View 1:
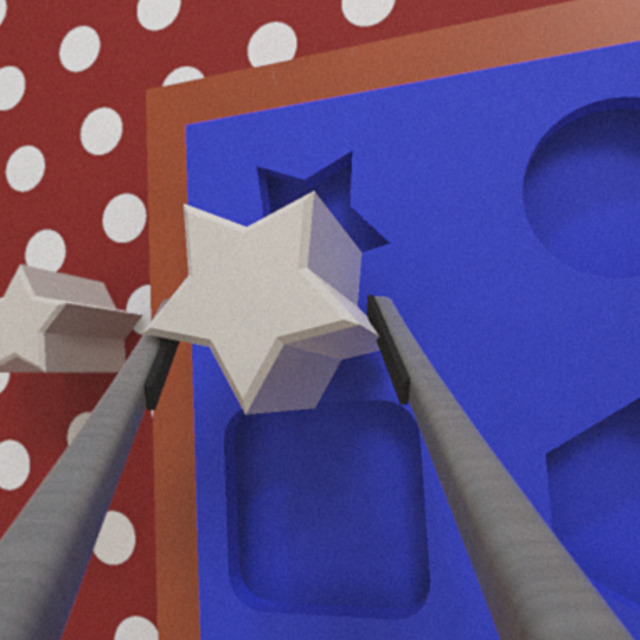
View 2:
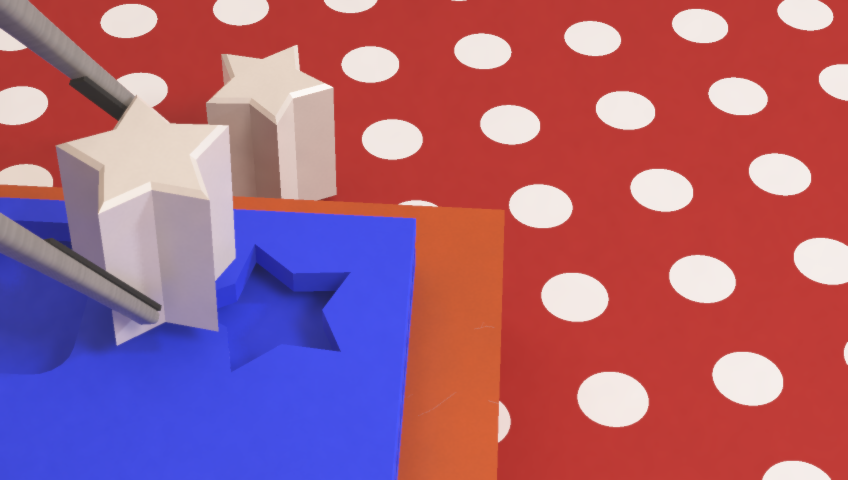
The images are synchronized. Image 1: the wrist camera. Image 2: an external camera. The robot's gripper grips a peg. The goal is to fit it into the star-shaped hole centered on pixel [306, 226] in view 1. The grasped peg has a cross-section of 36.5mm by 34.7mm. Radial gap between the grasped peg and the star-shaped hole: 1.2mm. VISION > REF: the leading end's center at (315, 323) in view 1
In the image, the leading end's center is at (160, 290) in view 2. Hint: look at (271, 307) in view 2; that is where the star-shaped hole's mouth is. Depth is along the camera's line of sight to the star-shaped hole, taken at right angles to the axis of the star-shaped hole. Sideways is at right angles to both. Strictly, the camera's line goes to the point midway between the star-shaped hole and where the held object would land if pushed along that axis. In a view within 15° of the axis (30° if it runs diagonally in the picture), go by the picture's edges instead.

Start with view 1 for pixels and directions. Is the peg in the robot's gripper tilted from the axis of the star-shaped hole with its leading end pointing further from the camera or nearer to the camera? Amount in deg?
1 deg further
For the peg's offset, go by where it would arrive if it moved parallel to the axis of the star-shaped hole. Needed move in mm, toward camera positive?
-16.0 mm
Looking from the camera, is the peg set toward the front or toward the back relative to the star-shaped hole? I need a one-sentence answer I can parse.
It is set toward the front.
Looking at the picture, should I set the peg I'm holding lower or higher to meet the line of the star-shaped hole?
higher
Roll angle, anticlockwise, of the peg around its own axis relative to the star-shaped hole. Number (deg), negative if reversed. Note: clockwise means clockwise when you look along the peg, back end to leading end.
-2
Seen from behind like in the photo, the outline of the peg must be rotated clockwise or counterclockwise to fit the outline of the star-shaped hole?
counterclockwise
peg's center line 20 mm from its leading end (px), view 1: (289, 311)
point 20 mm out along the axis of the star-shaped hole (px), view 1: (278, 204)
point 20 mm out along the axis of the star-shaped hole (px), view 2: (267, 246)
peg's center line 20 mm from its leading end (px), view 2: (154, 230)
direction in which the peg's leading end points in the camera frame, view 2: [-0.05, 0.68, 0.73]
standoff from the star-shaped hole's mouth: 7.0 mm
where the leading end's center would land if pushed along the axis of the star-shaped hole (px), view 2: (163, 311)
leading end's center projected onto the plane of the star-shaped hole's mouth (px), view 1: (323, 325)
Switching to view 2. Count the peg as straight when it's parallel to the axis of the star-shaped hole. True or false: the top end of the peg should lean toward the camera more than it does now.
False
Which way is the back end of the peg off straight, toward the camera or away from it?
Toward the camera, by 2°.
